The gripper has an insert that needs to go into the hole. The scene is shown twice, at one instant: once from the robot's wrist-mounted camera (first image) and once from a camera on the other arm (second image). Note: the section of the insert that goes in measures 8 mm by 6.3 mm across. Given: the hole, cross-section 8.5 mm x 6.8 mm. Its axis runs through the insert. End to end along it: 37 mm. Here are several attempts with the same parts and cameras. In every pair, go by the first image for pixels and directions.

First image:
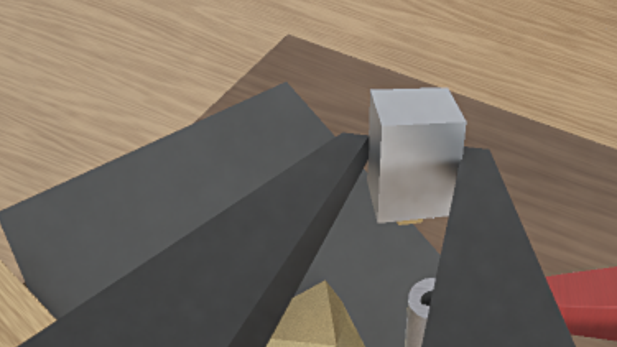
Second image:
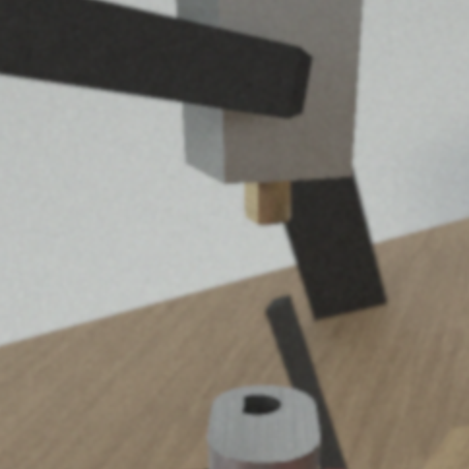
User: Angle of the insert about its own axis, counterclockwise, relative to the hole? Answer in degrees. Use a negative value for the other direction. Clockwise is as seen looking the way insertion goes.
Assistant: 20

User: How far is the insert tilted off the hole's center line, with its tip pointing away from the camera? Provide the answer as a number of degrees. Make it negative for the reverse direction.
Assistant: 0

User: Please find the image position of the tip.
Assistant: (408, 219)

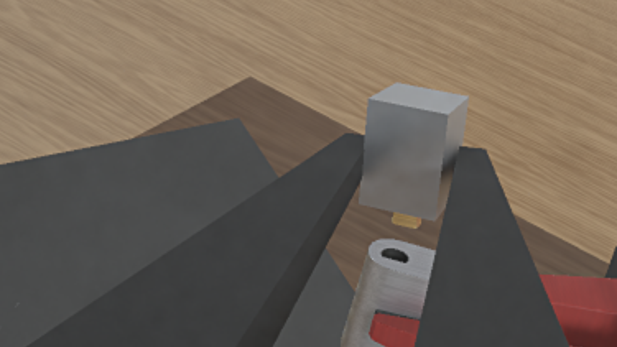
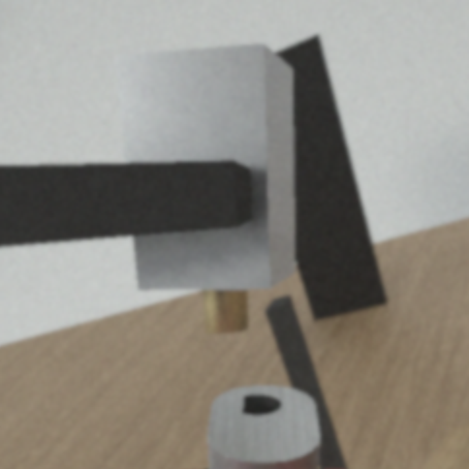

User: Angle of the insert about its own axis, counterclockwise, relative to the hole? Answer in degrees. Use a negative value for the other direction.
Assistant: -12

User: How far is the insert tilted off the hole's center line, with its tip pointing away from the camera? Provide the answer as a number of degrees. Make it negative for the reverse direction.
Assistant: 2

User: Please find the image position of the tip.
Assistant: (406, 222)

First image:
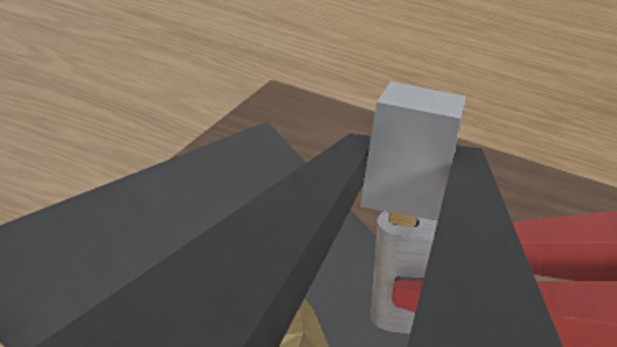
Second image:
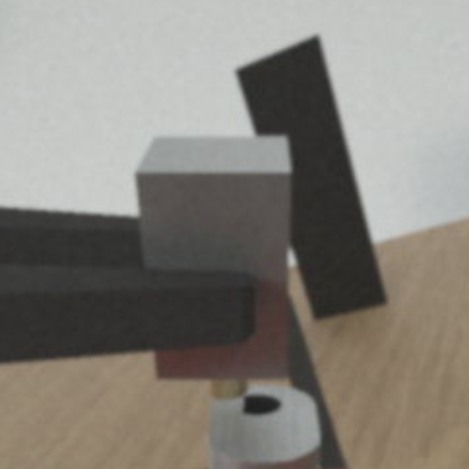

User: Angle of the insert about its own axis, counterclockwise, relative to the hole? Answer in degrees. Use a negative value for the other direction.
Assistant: 0

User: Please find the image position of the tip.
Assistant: (402, 221)

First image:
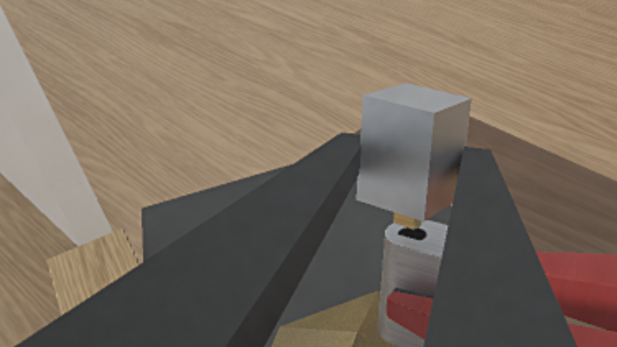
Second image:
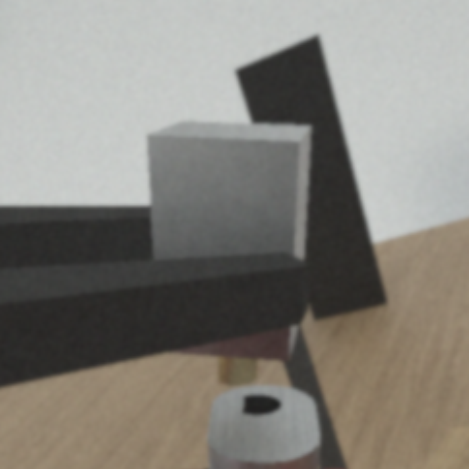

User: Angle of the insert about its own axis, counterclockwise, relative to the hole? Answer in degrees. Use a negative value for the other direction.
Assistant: -7

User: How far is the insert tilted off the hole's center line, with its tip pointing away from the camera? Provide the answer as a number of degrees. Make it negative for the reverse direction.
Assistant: -2

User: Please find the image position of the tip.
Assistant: (407, 223)

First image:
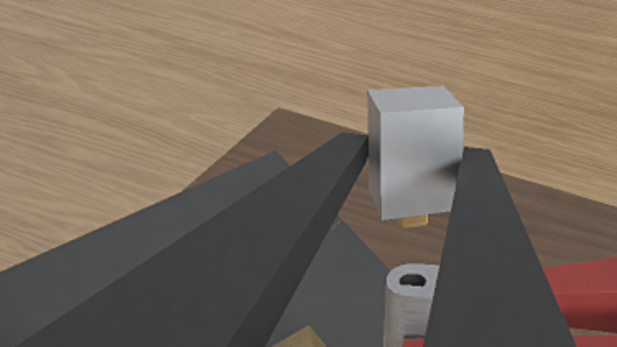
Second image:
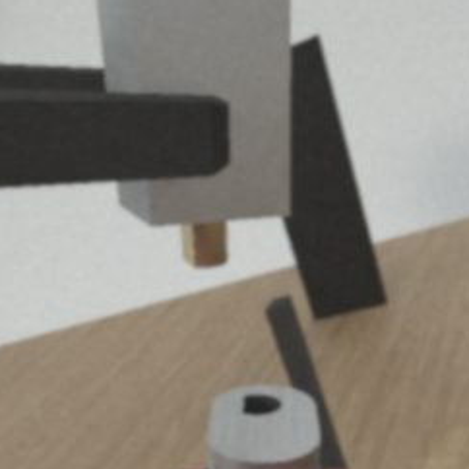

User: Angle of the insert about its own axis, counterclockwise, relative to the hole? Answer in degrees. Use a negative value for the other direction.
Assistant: 21

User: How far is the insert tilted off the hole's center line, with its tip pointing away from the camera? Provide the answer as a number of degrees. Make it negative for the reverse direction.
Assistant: 0

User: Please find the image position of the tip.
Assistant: (413, 222)
